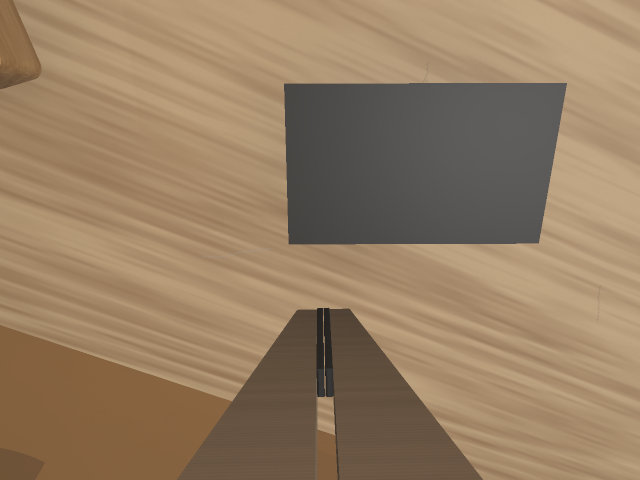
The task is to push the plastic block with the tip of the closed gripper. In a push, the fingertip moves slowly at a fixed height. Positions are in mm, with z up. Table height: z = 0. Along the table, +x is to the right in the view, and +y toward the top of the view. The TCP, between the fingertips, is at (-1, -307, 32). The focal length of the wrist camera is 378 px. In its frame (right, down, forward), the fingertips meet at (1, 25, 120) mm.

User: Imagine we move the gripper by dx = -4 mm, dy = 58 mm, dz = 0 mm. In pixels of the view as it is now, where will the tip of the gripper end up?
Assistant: (308, 127)

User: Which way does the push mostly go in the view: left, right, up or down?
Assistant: up

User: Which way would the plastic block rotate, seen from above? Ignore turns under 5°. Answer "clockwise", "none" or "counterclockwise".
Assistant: clockwise

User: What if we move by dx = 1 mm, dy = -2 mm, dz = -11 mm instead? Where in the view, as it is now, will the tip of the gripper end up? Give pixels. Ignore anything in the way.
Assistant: (325, 307)

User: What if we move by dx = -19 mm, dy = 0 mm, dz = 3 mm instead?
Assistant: (263, 323)
